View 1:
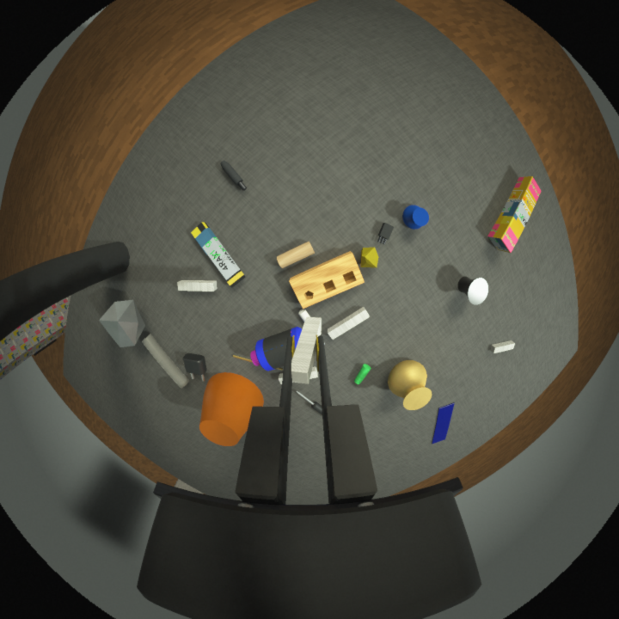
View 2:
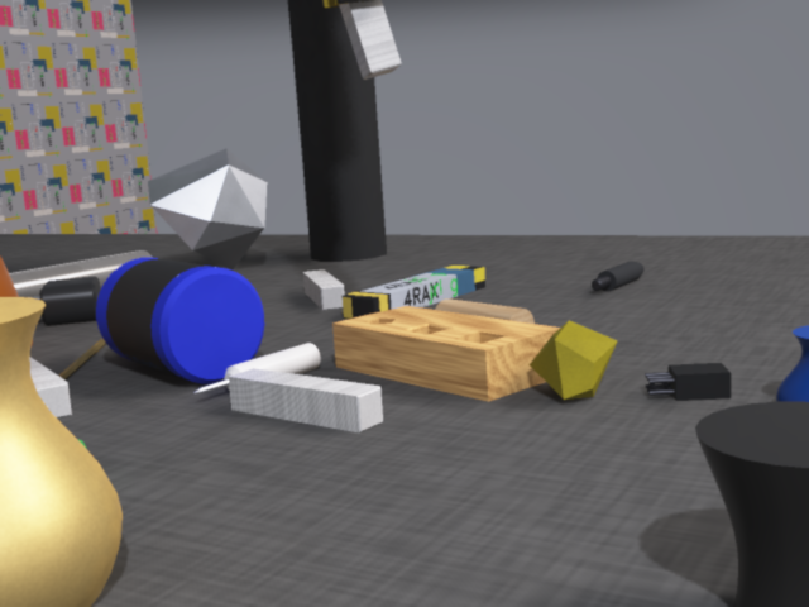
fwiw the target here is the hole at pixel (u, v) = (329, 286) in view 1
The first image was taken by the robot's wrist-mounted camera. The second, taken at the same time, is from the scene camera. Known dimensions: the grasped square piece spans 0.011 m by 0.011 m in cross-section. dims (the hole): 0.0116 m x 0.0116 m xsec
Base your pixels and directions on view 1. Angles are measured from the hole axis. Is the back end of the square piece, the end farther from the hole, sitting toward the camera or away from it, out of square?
Away from it
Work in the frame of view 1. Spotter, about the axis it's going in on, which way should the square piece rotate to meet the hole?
Counterclockwise
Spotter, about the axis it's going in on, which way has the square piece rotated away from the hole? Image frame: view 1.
Clockwise
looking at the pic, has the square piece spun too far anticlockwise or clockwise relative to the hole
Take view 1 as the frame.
clockwise
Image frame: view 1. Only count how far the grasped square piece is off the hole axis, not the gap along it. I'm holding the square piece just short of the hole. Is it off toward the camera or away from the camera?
It's off away from the camera.
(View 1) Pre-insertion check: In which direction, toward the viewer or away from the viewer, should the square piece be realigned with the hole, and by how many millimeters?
Toward the viewer, 3.6 mm
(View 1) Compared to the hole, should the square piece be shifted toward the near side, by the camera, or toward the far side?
Toward the near side, 3.6 mm.
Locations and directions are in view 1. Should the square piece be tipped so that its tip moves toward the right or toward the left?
Its tip should move toward the left.
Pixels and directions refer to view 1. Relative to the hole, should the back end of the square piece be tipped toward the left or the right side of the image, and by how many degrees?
Toward the right side, 9.8 degrees
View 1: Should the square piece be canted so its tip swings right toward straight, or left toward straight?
Left
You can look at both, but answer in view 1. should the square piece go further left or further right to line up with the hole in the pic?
further right
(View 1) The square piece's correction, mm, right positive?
16.2 mm
